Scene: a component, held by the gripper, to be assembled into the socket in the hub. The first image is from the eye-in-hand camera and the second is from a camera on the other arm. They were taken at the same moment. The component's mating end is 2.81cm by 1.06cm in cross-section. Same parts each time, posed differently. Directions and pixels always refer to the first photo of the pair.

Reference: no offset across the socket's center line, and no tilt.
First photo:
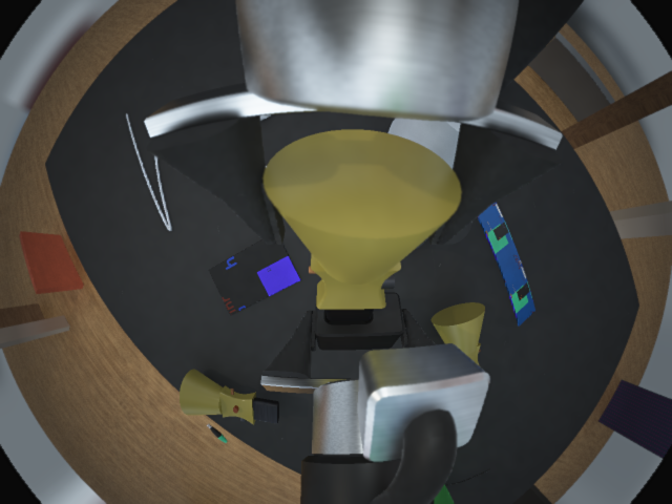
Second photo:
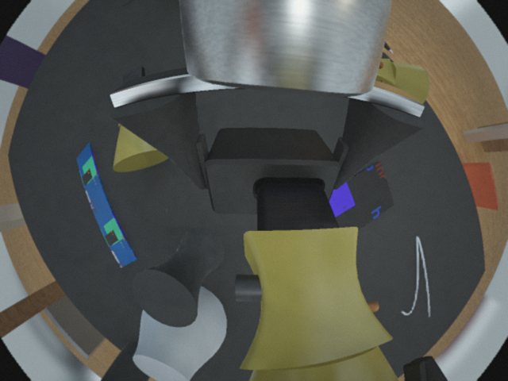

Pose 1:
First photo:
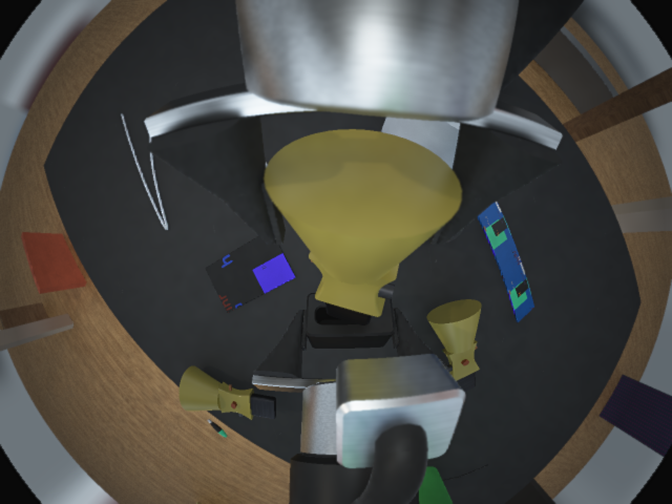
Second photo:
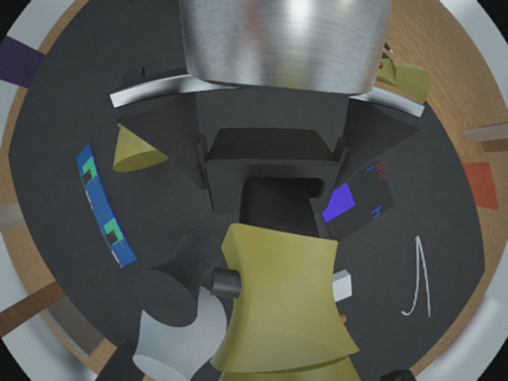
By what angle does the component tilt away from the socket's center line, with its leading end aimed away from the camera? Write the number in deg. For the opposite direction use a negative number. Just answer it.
-2.1

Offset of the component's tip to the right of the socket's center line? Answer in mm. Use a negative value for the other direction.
6

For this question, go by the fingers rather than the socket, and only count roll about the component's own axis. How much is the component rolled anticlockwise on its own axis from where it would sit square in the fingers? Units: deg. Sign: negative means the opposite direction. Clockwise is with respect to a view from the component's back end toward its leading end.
-18.3

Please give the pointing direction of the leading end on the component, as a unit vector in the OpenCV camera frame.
[0.00, 0.61, 0.79]
